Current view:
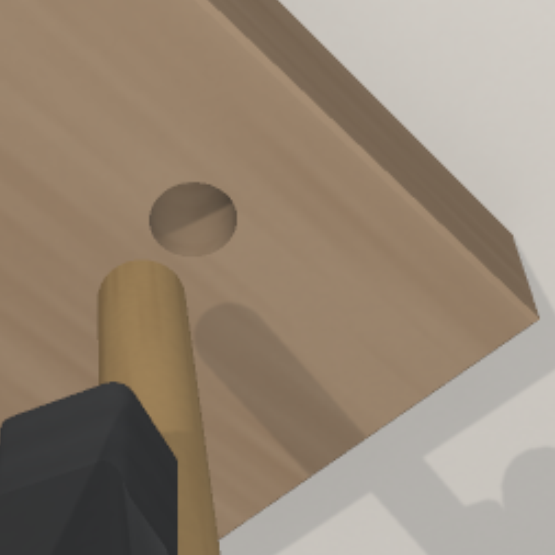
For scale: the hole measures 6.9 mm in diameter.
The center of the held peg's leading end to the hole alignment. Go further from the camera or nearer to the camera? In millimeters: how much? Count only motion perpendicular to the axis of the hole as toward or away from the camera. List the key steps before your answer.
Leading end at (141, 300), hole at (193, 220)
Gap along the axis ≈ 11.3 mm
Pushed straight in, it lands at (141, 211)
Its miss has a component of 9.9 px nearer to the camera
Scale that way ≈ 10.87 px/mm
Offset = 9.9 / 10.87 = 0.9 mm
Answer: Further, 0.9 mm

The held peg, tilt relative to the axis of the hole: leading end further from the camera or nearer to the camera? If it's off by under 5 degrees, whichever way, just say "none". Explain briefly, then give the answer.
If it were straight, the held peg would be seen about 37° from end-on
It's seen about 26° from end-on
Its back end leans 37 - 26 = 11° nearer to the camera, so its leading end points further from the camera
Answer: Further

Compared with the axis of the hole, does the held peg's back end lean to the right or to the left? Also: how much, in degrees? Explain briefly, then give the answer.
Leading end at (141, 300)
10 mm back along its center line: (146, 367)
If it were straight, that would be at (141, 391)
The difference has a component of 6.0 px to the right
At about 14.99 px/mm, that's 6.0 / 14.99 = 0.4 mm
Its back end leans asin(0.4 / 10) = 2° that way, so its leading end points to the left
Answer: Right, 2 degrees

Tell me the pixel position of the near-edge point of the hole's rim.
(192, 182)

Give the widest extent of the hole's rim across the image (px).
88 px

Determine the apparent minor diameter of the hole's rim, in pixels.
74 px

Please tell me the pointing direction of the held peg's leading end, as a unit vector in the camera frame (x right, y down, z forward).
[-0.06, -0.57, 0.82]

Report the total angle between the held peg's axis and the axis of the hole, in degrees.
11 degrees
